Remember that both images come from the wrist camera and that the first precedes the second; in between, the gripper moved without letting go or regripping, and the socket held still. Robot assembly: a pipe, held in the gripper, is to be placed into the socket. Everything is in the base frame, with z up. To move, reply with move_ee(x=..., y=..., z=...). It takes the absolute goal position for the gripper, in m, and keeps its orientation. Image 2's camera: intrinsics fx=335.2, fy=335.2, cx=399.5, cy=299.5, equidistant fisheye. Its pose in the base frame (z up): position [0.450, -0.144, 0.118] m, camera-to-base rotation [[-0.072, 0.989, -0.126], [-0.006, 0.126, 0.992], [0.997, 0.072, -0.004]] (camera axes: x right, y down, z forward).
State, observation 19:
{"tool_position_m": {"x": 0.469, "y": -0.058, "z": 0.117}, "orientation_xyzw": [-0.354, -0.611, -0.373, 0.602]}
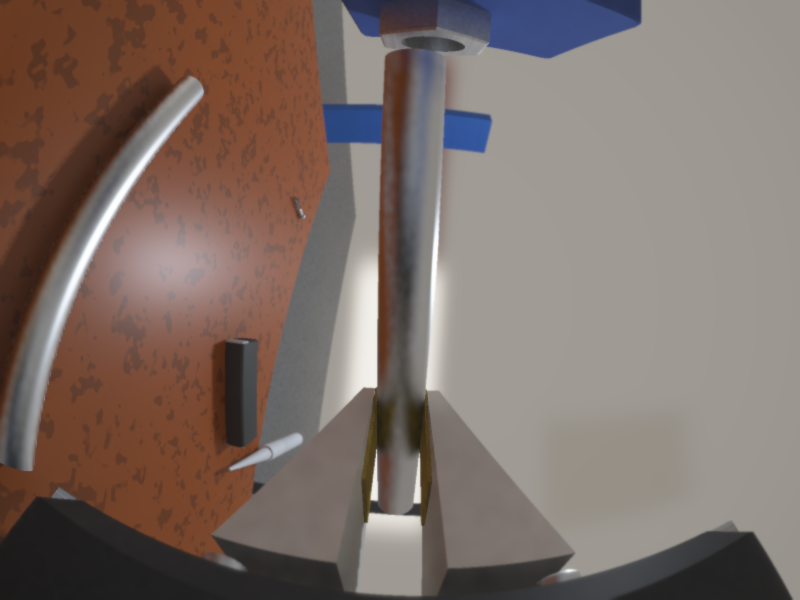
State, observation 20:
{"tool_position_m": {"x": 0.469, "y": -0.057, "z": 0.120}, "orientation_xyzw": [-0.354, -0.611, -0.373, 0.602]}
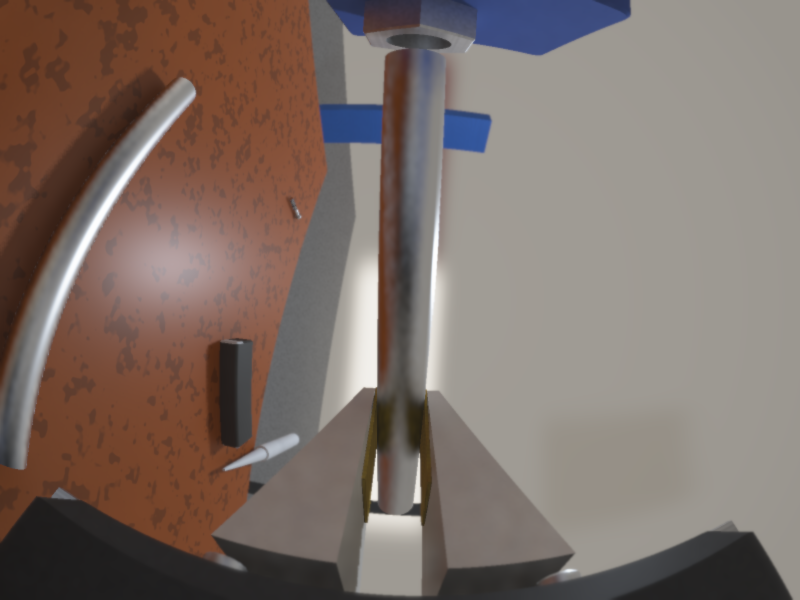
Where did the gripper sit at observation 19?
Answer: {"x": 0.469, "y": -0.058, "z": 0.117}

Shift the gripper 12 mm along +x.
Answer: move_ee(x=0.481, y=-0.057, z=0.120)

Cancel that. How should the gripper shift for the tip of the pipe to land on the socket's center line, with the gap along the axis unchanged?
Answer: move_ee(x=0.469, y=-0.056, z=0.120)
